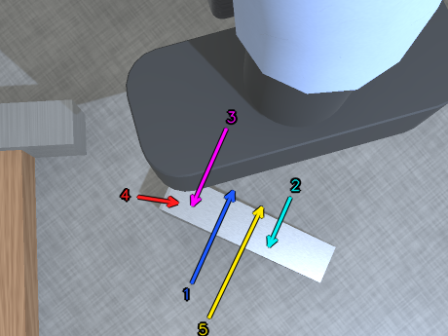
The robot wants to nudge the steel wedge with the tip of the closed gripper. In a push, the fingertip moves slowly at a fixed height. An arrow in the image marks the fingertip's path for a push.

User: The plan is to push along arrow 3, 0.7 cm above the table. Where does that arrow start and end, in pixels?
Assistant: From (226, 129) to (192, 204)

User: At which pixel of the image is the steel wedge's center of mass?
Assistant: (228, 220)

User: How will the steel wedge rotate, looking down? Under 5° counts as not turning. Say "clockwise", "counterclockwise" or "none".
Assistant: counterclockwise
